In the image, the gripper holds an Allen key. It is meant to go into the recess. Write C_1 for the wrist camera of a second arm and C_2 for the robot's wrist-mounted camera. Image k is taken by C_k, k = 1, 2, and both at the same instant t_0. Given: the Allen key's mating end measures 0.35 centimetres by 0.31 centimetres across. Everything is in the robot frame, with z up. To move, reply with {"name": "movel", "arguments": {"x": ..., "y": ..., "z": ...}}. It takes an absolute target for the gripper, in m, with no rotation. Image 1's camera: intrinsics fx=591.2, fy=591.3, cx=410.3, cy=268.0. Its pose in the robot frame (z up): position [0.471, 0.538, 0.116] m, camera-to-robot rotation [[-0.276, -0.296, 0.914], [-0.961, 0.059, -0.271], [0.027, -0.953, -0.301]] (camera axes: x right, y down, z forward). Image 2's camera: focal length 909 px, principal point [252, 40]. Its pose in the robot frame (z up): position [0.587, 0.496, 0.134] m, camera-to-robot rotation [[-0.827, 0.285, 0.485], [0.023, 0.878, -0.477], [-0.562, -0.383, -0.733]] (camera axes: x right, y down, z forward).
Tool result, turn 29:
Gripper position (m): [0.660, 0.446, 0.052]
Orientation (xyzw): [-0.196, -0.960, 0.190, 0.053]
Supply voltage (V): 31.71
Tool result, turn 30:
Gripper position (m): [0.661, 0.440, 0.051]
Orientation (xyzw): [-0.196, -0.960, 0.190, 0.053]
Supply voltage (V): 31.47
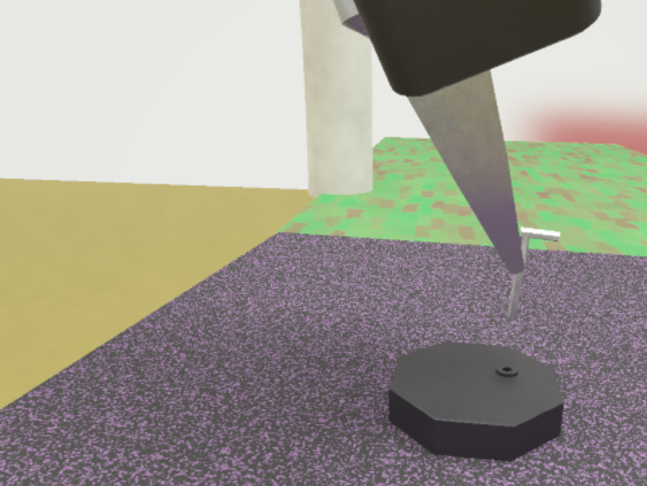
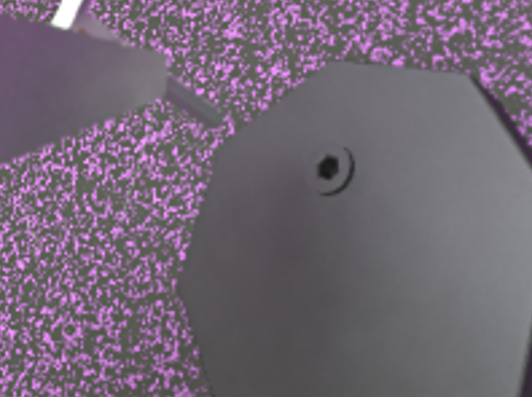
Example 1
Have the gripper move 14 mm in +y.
{"name": "movel", "arguments": {"x": 0.661, "y": 0.454, "z": 0.051}}
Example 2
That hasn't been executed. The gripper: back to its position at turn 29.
{"name": "movel", "arguments": {"x": 0.660, "y": 0.446, "z": 0.052}}
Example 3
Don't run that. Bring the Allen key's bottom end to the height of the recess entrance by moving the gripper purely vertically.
{"name": "movel", "arguments": {"x": 0.661, "y": 0.440, "z": 0.035}}
